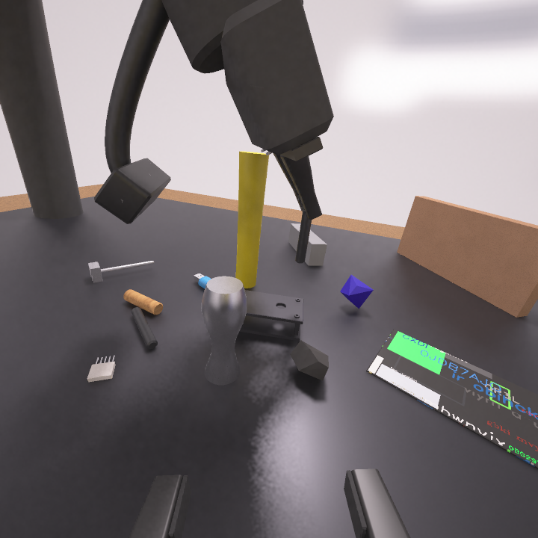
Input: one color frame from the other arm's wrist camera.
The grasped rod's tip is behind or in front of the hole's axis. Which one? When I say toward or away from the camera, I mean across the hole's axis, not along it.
behind
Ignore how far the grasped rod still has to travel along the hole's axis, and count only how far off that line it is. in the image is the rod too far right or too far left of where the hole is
too far right
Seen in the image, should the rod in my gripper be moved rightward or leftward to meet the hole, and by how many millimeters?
Leftward, 10.5 mm
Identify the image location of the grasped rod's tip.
(299, 262)
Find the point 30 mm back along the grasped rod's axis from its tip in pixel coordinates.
(305, 227)
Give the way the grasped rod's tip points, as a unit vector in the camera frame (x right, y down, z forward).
[-0.10, 0.91, 0.40]
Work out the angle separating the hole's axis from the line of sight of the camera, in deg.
57°
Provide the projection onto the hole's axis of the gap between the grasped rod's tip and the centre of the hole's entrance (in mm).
43.3 mm
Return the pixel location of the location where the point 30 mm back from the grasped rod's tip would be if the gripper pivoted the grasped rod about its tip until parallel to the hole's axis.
(305, 227)
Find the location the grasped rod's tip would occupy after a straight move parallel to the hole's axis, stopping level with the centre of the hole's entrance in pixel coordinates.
(292, 305)
